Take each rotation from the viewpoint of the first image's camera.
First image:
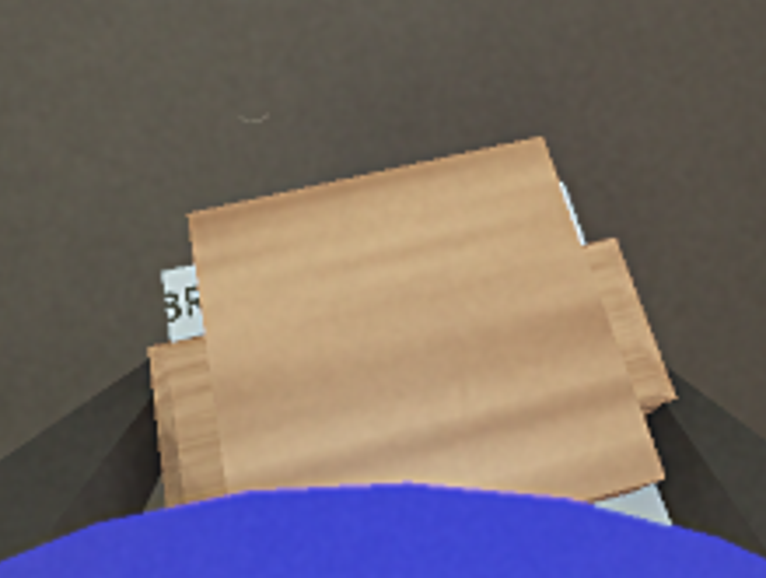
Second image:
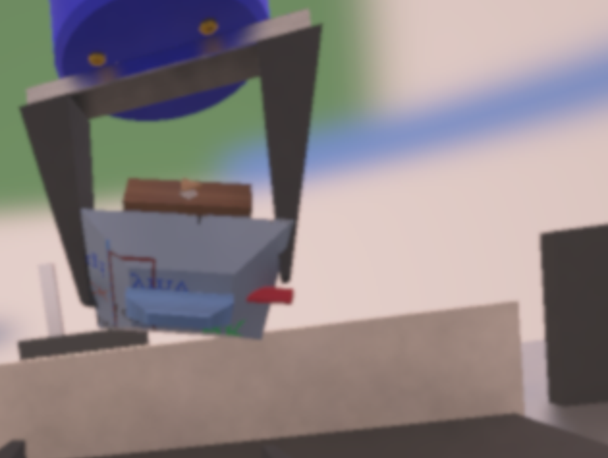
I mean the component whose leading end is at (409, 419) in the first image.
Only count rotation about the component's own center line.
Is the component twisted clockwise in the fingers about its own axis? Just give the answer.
No
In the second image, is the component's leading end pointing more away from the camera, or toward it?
Toward
